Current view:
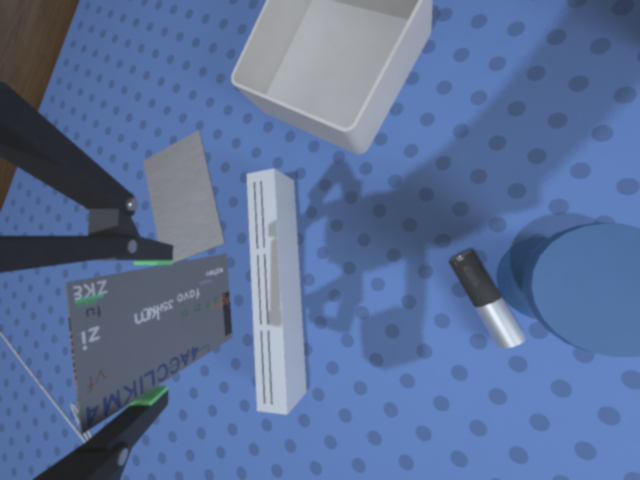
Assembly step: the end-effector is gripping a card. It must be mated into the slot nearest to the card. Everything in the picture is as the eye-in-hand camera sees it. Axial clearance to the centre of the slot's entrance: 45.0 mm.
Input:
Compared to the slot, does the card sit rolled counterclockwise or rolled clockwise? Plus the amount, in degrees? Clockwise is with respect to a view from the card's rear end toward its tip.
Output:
clockwise, 4°

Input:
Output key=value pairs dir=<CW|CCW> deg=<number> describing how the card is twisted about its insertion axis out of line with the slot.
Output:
dir=CW deg=4
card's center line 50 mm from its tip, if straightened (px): (161, 308)
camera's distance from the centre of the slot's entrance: 22.8 cm
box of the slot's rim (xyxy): [263, 254, 268, 323]
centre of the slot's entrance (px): (266, 288)
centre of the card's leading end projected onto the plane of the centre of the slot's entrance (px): (266, 288)
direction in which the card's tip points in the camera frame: [0.33, -0.07, 0.94]
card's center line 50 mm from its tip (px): (161, 323)

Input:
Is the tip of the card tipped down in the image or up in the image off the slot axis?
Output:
up

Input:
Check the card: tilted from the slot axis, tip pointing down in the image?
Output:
no
